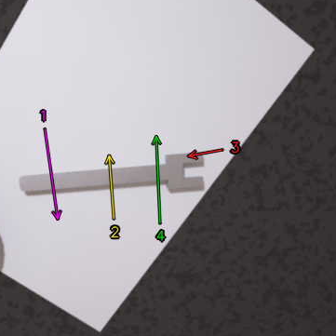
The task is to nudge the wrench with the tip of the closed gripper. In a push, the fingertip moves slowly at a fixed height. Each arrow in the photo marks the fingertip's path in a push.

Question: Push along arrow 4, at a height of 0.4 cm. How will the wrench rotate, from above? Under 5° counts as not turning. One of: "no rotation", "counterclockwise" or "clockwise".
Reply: counterclockwise
